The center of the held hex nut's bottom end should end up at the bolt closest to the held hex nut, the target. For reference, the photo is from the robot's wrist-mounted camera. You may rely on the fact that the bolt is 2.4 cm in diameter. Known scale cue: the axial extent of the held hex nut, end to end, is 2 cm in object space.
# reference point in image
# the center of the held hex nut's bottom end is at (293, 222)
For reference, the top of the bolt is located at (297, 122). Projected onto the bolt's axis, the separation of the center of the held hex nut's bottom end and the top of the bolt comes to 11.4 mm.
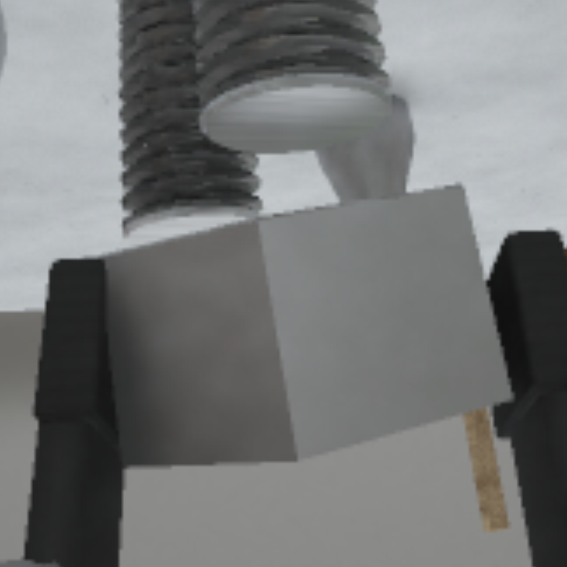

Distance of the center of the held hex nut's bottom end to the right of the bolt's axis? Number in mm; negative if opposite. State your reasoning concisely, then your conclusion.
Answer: Leading end at (293, 222), bolt at (297, 122)
Gap along the axis ≈ 11.4 mm
Pushed straight on, it lands at (283, 128)
Its miss has a component of 15.0 px to the left
Scale that way ≈ 8.38 px/mm
Offset = 15.0 / 8.38 = 1.8 mm
Answer: -1.8
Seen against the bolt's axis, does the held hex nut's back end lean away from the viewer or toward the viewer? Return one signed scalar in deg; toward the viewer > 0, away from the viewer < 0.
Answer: -11
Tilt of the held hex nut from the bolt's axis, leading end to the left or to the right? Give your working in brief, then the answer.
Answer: Leading end at (293, 222)
20 mm back along its center line: (326, 409)
If it were straight, that would be at (313, 413)
The difference has a component of 13.1 px to the right
At about 9.45 px/mm, that's 13.1 / 9.45 = 1.4 mm
Its back end leans asin(1.4 / 20) = 4° that way, so its leading end points to the left
Answer: Left
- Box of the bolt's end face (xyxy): [206, 86, 388, 153]
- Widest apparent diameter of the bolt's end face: 183 px
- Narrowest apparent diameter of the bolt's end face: 64 px
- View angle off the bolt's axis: 70°
